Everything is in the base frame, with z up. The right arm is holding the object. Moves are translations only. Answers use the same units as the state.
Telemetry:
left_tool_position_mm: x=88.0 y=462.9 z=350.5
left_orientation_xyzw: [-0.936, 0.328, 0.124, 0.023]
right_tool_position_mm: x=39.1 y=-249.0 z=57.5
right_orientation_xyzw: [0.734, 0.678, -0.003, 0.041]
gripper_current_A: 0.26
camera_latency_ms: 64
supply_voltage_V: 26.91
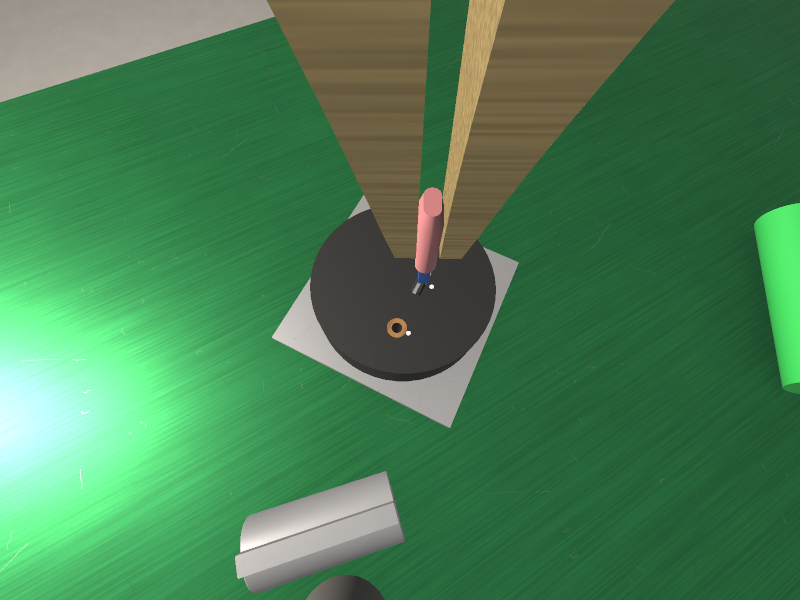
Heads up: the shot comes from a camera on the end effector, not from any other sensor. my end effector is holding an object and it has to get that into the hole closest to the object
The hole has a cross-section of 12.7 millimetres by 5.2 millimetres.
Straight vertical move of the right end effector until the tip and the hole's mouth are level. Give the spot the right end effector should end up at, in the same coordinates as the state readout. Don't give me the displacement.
x=39.1 y=-249.0 z=46.2

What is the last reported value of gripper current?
0.26 A
